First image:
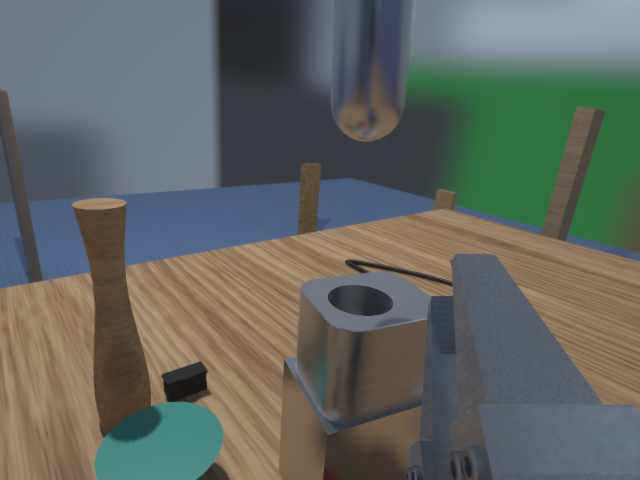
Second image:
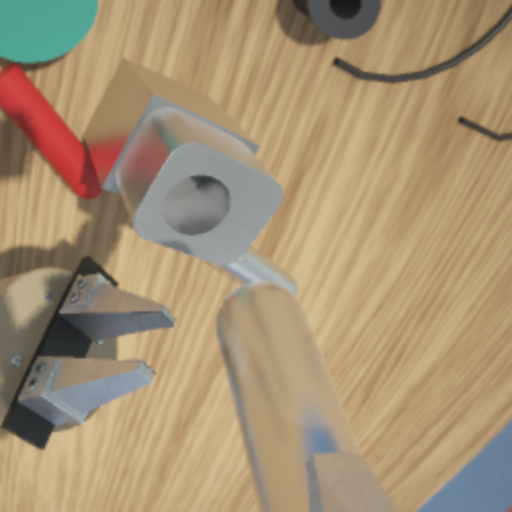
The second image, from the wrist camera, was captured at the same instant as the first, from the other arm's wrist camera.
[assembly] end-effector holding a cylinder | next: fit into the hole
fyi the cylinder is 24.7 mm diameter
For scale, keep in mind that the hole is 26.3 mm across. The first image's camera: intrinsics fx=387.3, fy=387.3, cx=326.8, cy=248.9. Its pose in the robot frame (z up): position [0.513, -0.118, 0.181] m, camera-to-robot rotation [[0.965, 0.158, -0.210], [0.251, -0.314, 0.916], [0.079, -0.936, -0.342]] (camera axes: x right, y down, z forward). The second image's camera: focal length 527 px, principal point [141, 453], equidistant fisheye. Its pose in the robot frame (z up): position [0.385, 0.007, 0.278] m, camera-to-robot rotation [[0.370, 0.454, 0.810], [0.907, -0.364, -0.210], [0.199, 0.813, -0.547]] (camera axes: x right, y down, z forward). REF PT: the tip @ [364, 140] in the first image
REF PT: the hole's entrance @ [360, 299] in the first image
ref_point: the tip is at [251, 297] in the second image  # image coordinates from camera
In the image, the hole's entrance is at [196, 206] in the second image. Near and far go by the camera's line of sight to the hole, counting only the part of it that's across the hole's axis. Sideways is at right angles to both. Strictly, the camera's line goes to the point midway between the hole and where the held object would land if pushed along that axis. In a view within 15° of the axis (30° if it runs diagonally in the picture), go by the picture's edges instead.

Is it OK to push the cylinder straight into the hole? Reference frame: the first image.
No. Tilt the cylinder's tail end 2° right and 6° to the far side, pivoting on its tip. Move the cylinder 5 mm right and 1 mm to the near side. Then guide it straight in.
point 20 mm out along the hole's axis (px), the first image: [365, 252]
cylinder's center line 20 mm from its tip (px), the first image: [369, 77]
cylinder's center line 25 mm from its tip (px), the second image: [273, 363]
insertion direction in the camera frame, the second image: [-0.20, -0.81, 0.55]
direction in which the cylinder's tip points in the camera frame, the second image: [-0.09, -0.84, 0.54]
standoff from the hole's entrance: 61 mm
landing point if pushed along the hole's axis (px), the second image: [192, 195]
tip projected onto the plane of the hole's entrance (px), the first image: [347, 296]
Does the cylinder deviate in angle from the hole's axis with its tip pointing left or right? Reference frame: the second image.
right
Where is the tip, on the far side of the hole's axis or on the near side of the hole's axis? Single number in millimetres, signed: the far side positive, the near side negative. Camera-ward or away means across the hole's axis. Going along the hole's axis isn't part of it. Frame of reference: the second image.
-5
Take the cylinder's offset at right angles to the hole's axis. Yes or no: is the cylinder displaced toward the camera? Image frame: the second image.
Yes
